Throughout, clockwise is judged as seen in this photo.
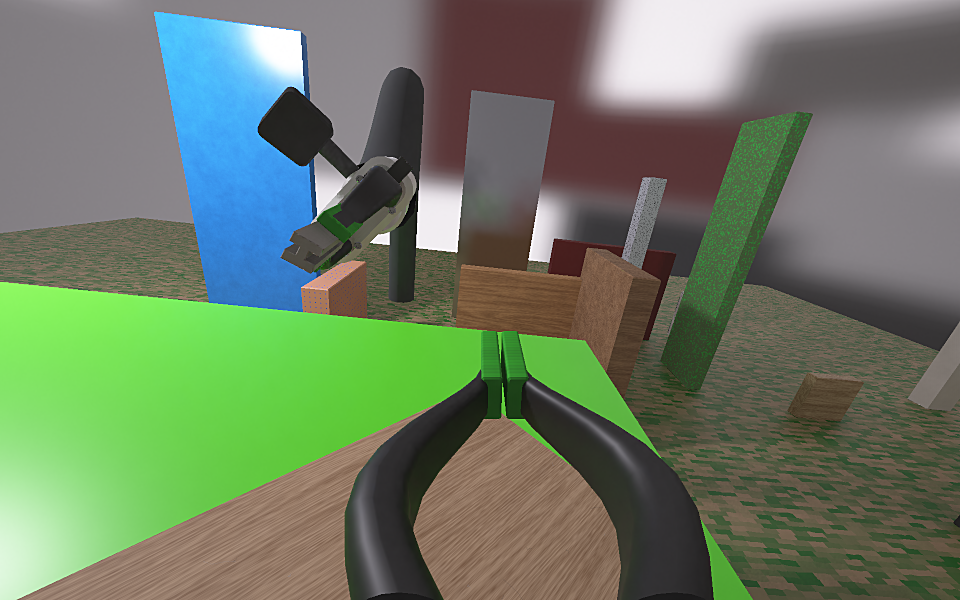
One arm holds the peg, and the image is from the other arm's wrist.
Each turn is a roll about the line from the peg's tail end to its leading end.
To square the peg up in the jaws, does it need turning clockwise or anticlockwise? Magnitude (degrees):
12.6 degrees clockwise
